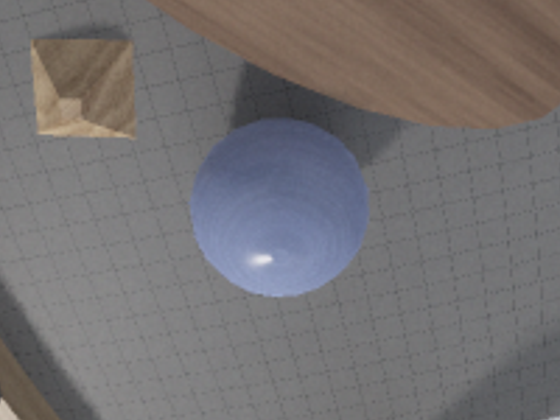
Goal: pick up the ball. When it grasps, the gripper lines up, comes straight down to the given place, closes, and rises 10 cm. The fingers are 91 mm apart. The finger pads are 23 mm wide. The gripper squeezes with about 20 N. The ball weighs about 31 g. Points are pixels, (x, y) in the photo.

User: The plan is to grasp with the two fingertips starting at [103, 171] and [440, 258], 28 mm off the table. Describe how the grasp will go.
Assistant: It's held firmly, and lifts cleanly.
